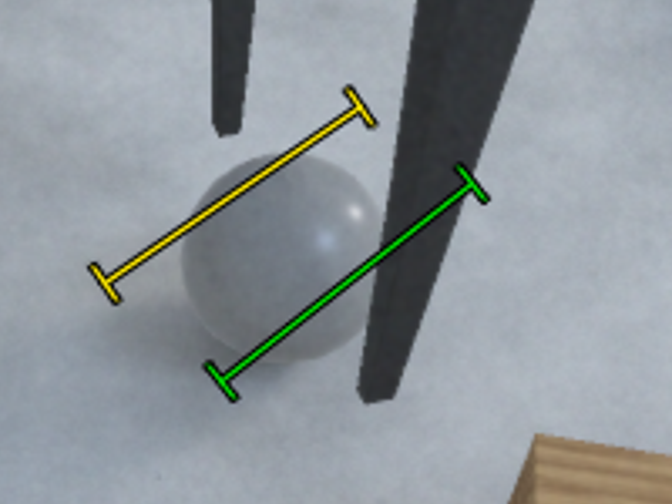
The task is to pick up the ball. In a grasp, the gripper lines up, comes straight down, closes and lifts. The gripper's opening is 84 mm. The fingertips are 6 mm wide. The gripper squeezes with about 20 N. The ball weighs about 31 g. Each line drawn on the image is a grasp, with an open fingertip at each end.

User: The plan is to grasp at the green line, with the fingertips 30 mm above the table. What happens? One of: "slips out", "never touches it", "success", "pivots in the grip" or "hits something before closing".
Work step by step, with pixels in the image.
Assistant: Open fingertips: [221, 381] and [472, 183]
Way in: clear.
The fingers overlap it by 10 mm from their tips.
They meet a corner or a slope.
That's too steep for friction to hold.
Answer: slips out
